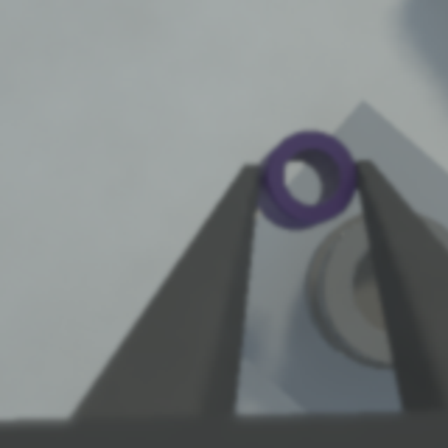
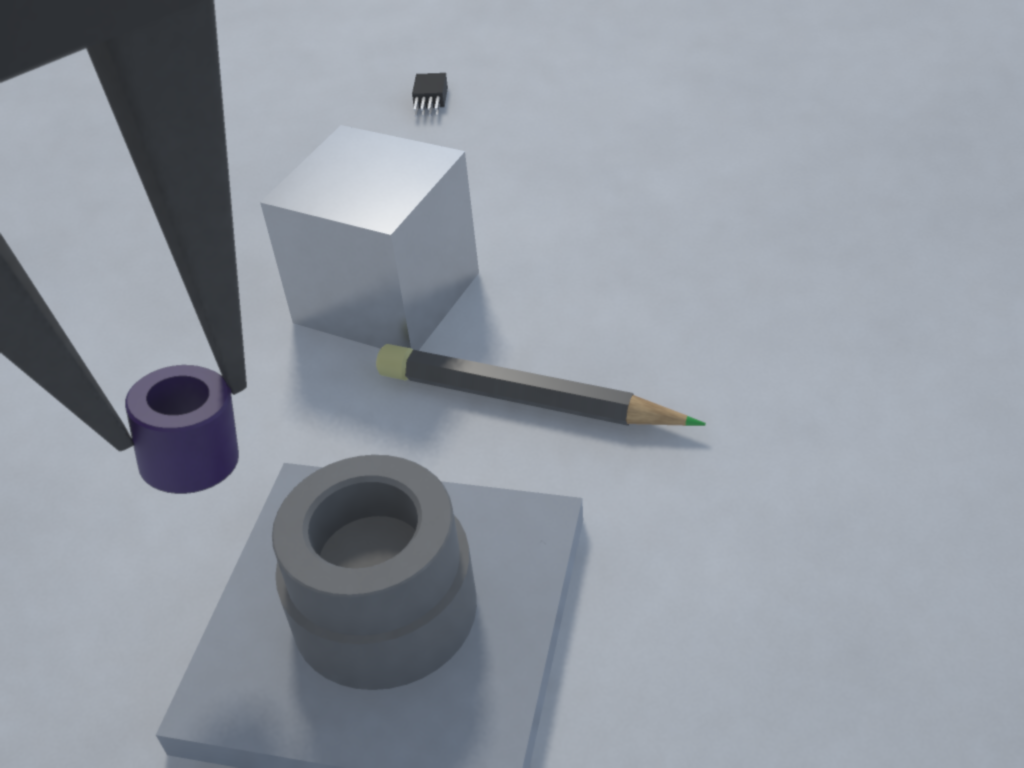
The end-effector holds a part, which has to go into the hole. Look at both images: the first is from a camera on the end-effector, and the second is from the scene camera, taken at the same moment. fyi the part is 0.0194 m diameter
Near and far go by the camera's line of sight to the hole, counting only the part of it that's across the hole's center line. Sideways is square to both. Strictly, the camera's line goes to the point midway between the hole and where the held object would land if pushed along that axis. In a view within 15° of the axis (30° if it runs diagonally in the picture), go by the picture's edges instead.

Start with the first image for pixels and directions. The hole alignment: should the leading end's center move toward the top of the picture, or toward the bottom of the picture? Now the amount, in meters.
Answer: Down, 0.0217 m
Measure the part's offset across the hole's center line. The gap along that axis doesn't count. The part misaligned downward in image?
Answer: No
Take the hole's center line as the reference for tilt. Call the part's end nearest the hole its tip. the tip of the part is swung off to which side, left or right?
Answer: left
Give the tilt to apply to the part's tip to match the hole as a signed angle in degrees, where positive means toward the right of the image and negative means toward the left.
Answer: +8°
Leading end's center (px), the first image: (295, 187)
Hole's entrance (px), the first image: (399, 287)
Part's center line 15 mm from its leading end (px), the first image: (311, 177)
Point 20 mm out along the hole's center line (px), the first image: (418, 285)
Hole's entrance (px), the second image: (362, 520)
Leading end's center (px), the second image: (188, 458)
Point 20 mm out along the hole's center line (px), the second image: (345, 453)
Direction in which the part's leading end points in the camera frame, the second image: [-0.06, 0.77, 0.64]
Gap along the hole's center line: 0.0135 m
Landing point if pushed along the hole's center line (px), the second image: (206, 503)
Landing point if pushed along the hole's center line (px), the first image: (291, 195)
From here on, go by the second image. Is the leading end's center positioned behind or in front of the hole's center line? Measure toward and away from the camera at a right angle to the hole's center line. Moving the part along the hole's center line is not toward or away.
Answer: Behind
